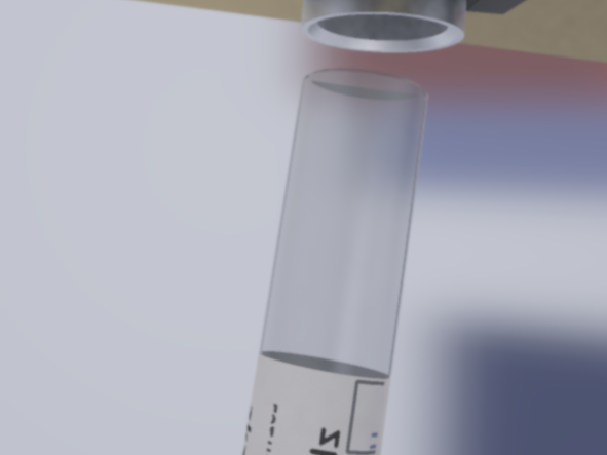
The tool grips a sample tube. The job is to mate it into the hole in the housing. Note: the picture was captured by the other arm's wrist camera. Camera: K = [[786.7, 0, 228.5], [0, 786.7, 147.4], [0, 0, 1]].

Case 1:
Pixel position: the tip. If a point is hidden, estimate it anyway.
(364, 84)
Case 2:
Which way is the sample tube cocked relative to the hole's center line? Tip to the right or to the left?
right
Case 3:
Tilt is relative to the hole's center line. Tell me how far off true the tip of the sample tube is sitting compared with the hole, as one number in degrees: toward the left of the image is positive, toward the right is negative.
-4°
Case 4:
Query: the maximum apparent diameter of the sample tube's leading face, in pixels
114 px
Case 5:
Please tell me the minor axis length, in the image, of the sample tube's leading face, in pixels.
29 px
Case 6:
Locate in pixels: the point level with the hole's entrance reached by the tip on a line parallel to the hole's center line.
(368, 34)
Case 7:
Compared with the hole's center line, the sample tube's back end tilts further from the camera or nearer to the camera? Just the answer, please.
nearer
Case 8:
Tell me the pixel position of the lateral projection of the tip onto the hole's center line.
(377, 84)
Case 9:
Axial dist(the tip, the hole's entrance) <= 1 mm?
no
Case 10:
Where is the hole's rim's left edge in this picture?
(316, 31)
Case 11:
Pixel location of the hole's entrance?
(381, 34)
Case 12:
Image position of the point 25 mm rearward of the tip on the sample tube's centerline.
(347, 202)
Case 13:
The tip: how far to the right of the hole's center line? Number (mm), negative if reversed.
-3
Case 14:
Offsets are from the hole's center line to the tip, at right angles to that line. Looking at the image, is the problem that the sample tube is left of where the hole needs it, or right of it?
It's left of it.
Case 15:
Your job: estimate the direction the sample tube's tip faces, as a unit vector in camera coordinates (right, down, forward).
[0.17, -0.97, 0.15]
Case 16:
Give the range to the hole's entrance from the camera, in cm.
17.0 cm
